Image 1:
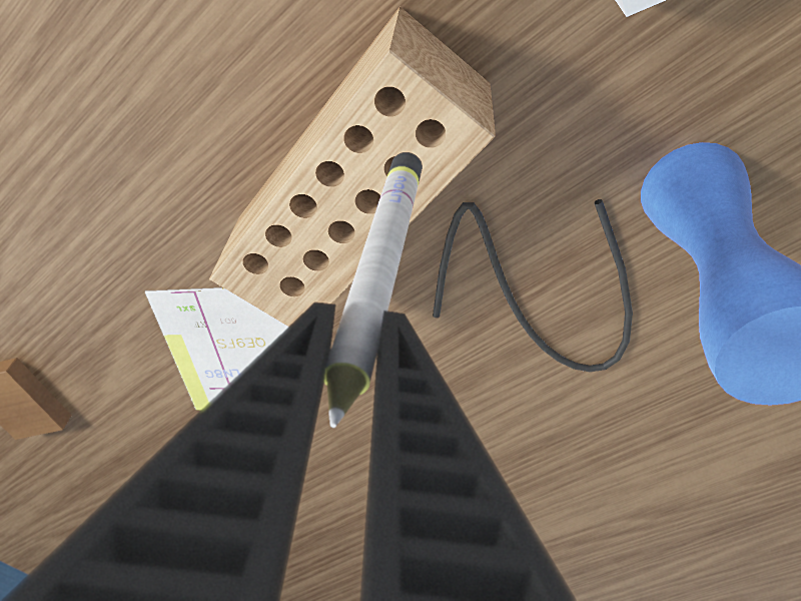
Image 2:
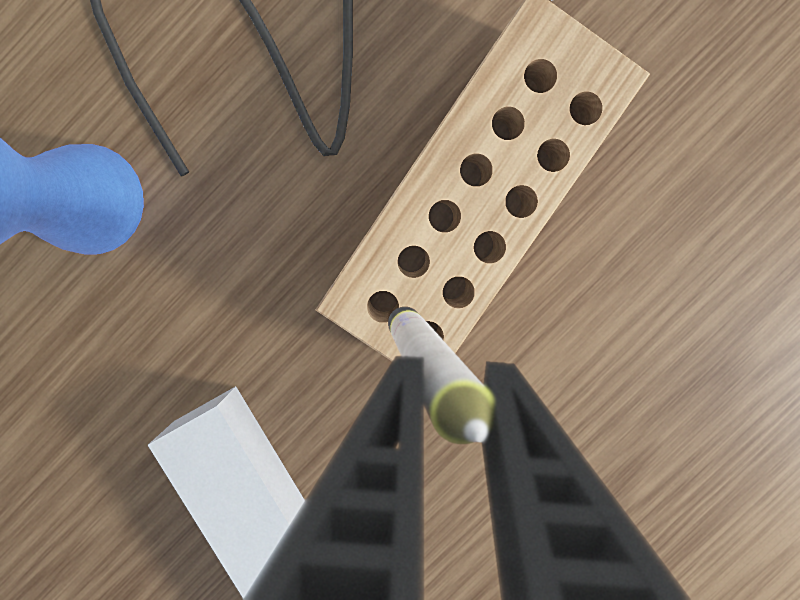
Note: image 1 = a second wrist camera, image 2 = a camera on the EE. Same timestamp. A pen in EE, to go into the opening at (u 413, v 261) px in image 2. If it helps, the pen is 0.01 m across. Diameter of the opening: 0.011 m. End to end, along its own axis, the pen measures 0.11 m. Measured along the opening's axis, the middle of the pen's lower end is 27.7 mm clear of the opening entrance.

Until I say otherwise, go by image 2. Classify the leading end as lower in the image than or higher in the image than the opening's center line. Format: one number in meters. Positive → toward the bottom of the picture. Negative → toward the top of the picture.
0.017
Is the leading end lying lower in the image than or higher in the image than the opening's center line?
Lower
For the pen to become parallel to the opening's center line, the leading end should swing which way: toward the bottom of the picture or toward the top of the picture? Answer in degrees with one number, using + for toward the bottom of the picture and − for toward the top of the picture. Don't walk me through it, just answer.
-0.3
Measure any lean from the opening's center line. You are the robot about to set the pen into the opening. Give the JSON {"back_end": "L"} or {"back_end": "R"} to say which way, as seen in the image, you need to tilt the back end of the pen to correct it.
{"back_end": "L"}
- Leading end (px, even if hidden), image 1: (407, 164)
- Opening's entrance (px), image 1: (398, 169)
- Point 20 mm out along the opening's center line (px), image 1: (394, 196)
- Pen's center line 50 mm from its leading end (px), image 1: (382, 252)
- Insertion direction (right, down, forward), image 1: [0.07, -0.62, 0.78]
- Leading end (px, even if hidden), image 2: (404, 322)
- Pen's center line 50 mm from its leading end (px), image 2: (425, 354)
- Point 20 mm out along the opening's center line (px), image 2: (415, 265)
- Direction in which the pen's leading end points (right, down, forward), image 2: [-0.08, -0.09, 0.99]
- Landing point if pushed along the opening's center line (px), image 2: (402, 310)
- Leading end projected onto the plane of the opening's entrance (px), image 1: (412, 128)
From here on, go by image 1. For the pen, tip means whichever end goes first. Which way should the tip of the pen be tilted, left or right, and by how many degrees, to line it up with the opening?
Left, 4.2 degrees
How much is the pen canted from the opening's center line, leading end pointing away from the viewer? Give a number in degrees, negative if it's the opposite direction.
-0.5
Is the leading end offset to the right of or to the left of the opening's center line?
Right
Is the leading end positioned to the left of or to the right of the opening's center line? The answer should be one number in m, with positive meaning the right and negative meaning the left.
0.003
